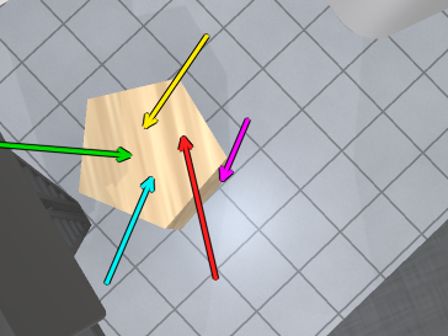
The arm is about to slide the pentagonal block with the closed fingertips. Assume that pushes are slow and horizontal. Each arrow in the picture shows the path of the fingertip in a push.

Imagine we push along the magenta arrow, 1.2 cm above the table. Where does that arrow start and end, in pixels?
From (247, 120) to (222, 179)

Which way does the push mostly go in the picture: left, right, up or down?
down

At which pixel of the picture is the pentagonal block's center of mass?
(158, 159)

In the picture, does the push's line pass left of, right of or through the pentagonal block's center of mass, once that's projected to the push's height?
Right of it

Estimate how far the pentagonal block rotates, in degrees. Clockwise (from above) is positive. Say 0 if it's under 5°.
16
